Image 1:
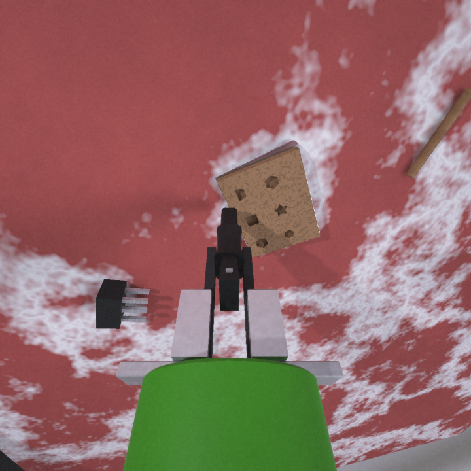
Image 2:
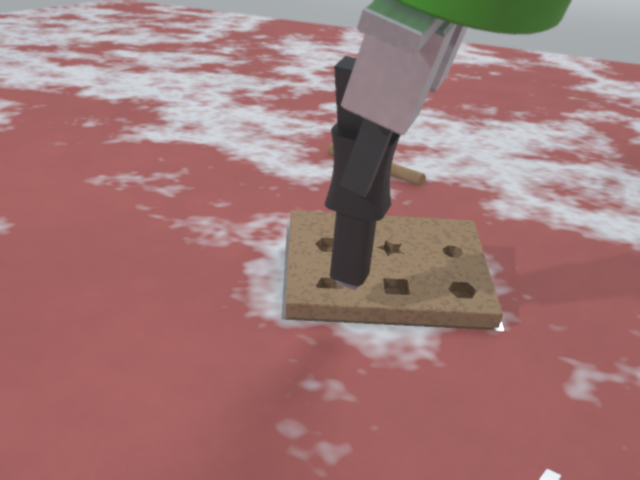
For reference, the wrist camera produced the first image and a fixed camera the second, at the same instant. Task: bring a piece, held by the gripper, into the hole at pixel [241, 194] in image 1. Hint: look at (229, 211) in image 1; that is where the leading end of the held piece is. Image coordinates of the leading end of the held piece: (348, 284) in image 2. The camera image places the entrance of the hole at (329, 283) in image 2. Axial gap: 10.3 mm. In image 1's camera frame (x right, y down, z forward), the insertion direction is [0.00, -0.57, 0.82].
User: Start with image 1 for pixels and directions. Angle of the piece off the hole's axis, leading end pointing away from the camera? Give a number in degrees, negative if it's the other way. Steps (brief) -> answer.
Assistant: If it were straight, the piece would be seen about 29° from end-on
It's seen about 29° from end-on
Its rear end leans 29 - 29 = 0°
Answer: 0
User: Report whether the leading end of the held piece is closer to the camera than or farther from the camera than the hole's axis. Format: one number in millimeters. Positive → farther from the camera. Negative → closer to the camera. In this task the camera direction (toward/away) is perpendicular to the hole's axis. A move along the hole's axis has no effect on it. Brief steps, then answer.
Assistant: Image 1: leading end at (229, 211), hole at (241, 194)
Image 2: leading end at (348, 284), hole at (329, 283)
Let g be the gap along the axis, d the offset away from image 1's camera, and s the offset to the right in image 1
s ≈ -10.3 mm
In image 1 it looks 12.9 mm out along the axis: 0.42 g + 0.91 d + 0.06 s = 12.9
In image 2 it looks 0.2 mm out along the axis: 0.78 g - 0.16 d + 0.6 s = 0.2
Solving: g = 10.3 mm, d = 10.1 mm
Answer: 10.1
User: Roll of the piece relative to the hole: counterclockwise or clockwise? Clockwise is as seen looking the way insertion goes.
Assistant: clockwise
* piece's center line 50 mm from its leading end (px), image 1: (229, 250)
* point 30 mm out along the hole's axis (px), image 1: (242, 212)
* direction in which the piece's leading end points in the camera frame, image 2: [-0.07, 0.82, 0.57]
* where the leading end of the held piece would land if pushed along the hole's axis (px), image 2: (346, 305)
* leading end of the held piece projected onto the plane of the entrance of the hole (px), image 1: (229, 206)
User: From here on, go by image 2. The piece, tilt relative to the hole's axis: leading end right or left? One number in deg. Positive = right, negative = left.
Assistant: 0
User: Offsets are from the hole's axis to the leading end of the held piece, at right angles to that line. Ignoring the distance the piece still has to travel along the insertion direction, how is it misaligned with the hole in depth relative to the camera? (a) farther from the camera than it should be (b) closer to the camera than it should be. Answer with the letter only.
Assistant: b
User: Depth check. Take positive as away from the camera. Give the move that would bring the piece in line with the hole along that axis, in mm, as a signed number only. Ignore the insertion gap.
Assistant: +12.4
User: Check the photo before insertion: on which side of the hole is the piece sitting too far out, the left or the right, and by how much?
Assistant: The right, 7.3 mm
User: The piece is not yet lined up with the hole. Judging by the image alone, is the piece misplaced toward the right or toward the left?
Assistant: Toward the right
